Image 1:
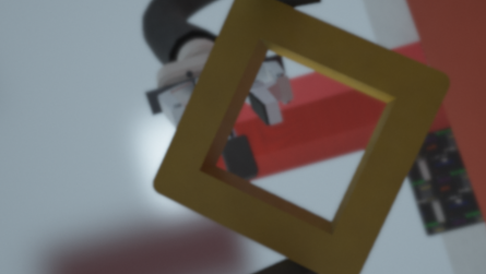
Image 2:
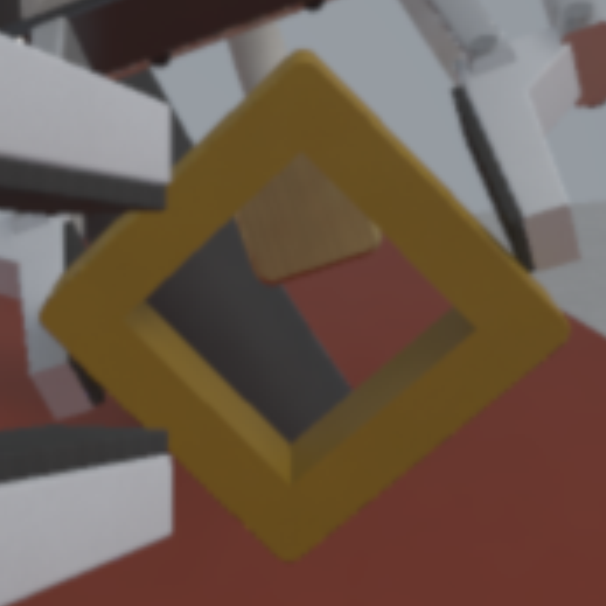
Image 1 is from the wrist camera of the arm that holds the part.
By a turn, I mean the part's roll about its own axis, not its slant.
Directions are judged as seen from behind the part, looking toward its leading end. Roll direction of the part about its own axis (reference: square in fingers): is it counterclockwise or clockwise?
clockwise
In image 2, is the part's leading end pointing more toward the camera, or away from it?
toward
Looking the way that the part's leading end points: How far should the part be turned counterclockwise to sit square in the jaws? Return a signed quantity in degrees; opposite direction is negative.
25
